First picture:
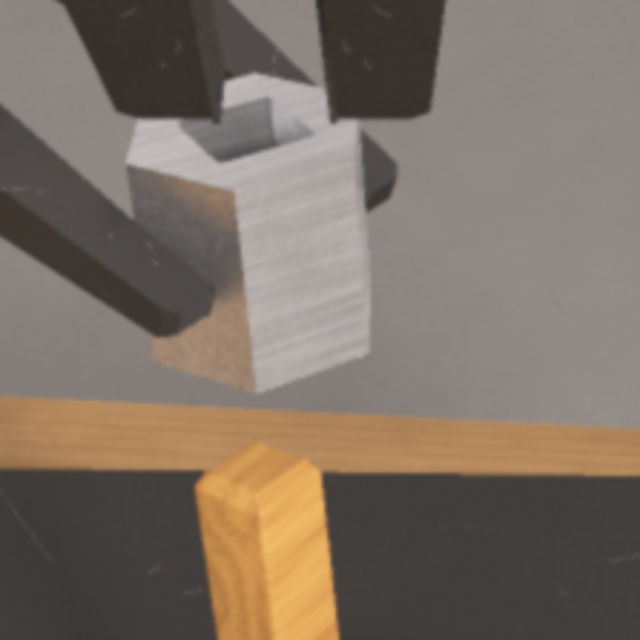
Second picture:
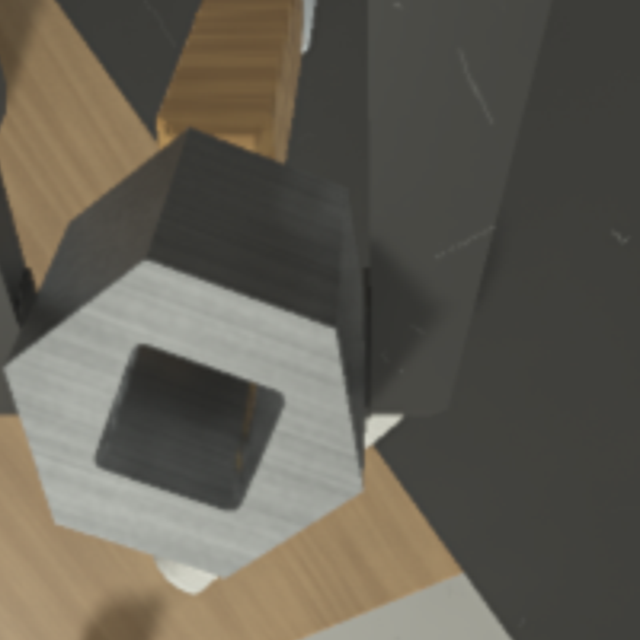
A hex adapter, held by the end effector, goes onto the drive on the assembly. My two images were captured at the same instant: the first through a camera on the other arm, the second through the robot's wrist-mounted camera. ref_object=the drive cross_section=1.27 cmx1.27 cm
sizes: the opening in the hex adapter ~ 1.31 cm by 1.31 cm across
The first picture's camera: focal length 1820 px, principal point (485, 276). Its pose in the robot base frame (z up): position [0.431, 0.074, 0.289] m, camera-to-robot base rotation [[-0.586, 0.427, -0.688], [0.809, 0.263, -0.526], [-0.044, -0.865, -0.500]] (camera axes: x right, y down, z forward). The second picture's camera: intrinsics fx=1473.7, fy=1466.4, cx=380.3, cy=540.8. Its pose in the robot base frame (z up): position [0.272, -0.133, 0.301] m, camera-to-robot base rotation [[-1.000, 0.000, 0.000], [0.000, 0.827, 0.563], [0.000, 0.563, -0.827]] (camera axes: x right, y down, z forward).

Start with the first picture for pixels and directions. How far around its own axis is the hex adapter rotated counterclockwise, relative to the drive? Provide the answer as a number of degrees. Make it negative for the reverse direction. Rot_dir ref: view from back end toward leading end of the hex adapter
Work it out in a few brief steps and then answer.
Across its leading end, its midline runs from (161, 361) to (364, 292)
Matched to the drive, that would run from (187, 379) to (337, 276)
So it's rolled about 22° clockwise
Answer: -22
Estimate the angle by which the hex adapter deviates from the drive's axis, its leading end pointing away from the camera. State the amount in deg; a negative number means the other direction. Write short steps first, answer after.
If it were straight, the hex adapter would be seen about 59° from end-on
It's seen about 57° from end-on
Its back end leans 59 - 57 = 2° towards the camera, so its leading end points away from the camera
Answer: 2
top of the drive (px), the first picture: (256, 466)
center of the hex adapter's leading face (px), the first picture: (265, 326)
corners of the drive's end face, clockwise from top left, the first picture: (201, 473), (253, 435), (310, 459), (258, 498)
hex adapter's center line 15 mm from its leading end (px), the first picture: (255, 226)
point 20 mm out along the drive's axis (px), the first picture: (239, 341)
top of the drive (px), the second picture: (216, 174)
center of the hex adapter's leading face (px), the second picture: (223, 277)
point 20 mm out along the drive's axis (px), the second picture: (197, 245)
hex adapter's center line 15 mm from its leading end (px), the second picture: (206, 351)
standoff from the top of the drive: 21.8 mm
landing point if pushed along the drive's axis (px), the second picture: (240, 196)
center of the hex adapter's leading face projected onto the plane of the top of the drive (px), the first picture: (282, 463)
